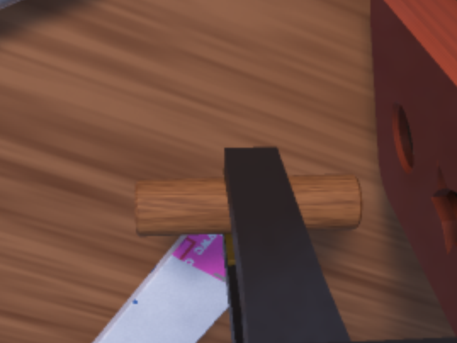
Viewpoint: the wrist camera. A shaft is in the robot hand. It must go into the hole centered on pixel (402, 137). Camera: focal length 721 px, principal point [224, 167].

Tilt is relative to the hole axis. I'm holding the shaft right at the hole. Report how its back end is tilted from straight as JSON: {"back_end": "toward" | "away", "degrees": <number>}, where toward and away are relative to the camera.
{"back_end": "toward", "degrees": 6}
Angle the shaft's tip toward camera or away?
toward
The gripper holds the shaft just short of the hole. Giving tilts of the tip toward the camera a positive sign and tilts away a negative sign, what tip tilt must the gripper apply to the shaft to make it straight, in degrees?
+6°
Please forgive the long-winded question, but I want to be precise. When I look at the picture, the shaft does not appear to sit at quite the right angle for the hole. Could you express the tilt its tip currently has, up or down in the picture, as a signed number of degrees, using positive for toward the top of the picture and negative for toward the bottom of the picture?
-8°
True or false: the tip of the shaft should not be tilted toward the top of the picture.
False
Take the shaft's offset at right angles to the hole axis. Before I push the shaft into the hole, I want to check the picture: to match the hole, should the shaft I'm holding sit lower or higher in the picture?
higher
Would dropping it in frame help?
No
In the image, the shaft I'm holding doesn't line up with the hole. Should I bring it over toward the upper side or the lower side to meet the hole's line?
upper
